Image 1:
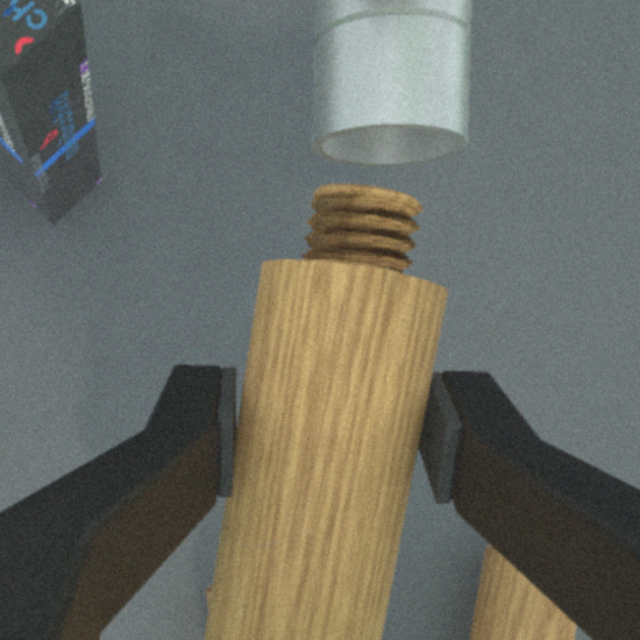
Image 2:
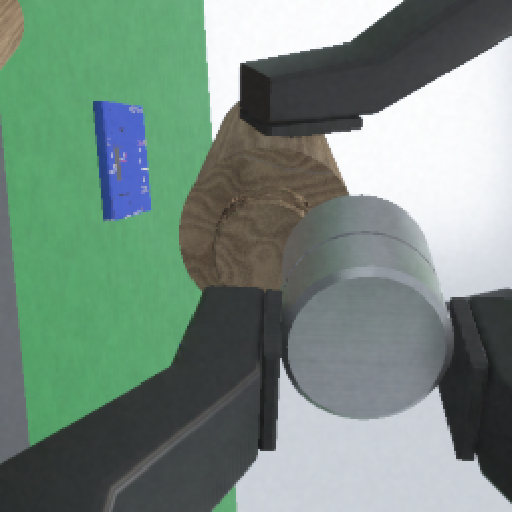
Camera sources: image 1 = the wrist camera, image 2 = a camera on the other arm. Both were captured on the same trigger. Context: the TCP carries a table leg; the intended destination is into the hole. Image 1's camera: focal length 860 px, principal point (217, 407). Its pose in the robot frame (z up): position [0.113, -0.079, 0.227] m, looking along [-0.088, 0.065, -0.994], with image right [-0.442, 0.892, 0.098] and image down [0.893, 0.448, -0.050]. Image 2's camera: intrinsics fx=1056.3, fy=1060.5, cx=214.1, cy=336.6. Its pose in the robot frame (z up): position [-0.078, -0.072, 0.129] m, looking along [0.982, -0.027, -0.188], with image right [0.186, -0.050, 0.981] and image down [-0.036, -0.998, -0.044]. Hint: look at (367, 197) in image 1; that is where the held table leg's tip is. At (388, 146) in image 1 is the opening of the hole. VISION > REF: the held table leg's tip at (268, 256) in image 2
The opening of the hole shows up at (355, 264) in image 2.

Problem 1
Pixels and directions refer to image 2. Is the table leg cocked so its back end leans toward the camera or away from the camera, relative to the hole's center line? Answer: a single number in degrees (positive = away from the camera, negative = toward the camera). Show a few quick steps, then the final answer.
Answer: Tip at (268, 256)
50 mm back along its center line: (269, 186)
If it were straight, that would be at (274, 147)
The difference has a component of 37.4 px away from the camera
At about 5.36 px/mm, that's 37.4 / 5.36 = 7.0 mm
Its back end leans asin(7.0 / 50) = 8° that way, so its tip points toward the camera
Final answer: 8

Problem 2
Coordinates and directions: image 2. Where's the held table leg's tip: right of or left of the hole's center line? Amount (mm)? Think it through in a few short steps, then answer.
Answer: Tip at (268, 256), hole at (355, 264)
Gap along the axis ≈ 3.9 mm
Pushed straight in, it lands at (267, 268)
Its miss has a component of 88.4 px left
Scale that way ≈ 7.54 px/mm
Offset = 88.4 / 7.54 = 11.7 mm
Final answer: Left, 11.7 mm

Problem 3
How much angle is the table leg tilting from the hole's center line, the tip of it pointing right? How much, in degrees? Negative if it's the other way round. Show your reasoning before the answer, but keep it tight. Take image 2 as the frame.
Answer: Tip at (268, 256)
50 mm back along its center line: (269, 186)
If it were straight, that would be at (274, 147)
The difference has a component of 7.0 px left
At about 5.55 px/mm, that's 7.0 / 5.55 = 1.3 mm
Its back end leans asin(1.3 / 50) = 1° that way, so its tip points right
Final answer: 1

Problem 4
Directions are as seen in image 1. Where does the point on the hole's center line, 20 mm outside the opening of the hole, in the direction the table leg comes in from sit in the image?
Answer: (383, 303)

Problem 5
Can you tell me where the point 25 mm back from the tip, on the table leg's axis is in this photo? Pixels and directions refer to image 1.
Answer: (337, 371)

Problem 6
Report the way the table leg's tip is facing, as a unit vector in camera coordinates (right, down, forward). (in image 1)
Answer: [0.16, -0.99, -0.05]

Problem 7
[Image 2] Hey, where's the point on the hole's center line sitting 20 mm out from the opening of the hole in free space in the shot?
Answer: (349, 211)

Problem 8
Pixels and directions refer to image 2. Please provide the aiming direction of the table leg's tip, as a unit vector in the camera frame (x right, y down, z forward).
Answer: [-0.05, 0.33, -0.94]

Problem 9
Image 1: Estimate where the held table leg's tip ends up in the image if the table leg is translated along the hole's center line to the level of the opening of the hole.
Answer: (368, 169)

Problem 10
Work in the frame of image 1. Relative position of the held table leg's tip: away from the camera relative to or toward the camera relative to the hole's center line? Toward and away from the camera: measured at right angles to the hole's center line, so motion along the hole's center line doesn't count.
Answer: Away
